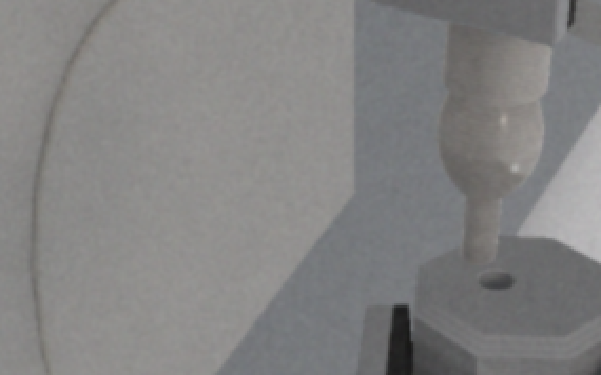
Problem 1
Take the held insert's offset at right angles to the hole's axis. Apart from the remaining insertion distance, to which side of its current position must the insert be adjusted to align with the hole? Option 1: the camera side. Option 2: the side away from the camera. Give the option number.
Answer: 2
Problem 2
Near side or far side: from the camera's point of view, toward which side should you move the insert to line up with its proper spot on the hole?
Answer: Far side
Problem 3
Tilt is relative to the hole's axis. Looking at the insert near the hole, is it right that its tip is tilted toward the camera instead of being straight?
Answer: No
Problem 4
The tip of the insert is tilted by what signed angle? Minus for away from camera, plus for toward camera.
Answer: -6°
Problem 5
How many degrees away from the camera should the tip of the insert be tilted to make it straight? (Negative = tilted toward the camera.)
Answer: -6°
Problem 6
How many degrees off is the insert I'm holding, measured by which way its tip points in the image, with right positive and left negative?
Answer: -2°
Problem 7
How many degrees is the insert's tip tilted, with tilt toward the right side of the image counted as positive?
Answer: -2°
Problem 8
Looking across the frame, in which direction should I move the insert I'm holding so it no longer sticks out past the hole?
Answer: To the right.
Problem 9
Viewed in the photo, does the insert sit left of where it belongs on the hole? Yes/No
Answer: Yes
